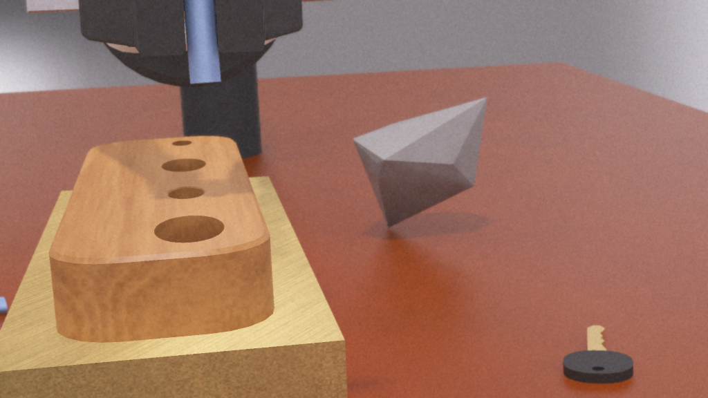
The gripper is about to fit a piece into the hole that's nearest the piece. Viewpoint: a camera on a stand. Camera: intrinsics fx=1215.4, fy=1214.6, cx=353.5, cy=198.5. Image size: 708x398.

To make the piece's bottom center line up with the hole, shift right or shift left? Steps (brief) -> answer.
Bottom at [205, 82], hole at [186, 192]
Gap along the axis ≈ 22.6 mm
Pushed straight in, it lands at [213, 194]
Its miss has a component of 27.1 px right
Scale that way ≈ 4.99 px/mm
Offset = 27.1 / 4.99 = 5.4 mm
Answer: left
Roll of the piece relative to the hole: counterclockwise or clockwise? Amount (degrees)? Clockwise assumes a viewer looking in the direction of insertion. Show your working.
Across its bottom, its midline runs from [190, 83] to [220, 81]
Matched to the hole, that would run from [190, 83] to [220, 81]
So it's rolled about 0°
Answer: 0°
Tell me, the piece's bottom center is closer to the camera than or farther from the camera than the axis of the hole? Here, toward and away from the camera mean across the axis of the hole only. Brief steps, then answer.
Bottom at [205, 82], hole at [186, 192]
Gap along the axis ≈ 22.6 mm
Pushed straight in, it lands at [213, 194]
Its miss has a component of 4.0 px closer to the camera
Scale that way ≈ 0.95 px/mm
Offset = 4.0 / 0.95 = 4.2 mm
Answer: closer
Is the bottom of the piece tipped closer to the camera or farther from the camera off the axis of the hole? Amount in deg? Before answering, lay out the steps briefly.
If it were straight, the piece would be seen about 84° from end-on
It's seen about 91° from end-on
Its upper end leans 91 - 84 = 7° farther from the camera, so its bottom points closer to the camera
Answer: closer, 7°
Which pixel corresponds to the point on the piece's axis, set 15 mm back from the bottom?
[199, 5]
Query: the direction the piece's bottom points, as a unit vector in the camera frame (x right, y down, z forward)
[0.08, 0.99, 0.09]
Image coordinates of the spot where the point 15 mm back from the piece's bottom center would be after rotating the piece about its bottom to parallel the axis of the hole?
[200, 5]
